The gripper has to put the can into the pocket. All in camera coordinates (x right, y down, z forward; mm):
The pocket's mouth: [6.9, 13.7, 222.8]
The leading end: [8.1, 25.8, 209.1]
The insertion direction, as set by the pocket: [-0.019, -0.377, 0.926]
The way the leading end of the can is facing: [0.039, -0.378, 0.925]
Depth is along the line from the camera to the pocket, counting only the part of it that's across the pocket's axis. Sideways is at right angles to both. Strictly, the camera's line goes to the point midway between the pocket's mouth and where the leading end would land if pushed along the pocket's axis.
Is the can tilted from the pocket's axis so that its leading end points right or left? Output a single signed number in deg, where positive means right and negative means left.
3

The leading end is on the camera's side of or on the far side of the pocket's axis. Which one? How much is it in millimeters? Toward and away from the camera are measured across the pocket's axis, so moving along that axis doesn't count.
6.1 mm to the far side

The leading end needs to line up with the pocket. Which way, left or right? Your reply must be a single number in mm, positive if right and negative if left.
-0.2
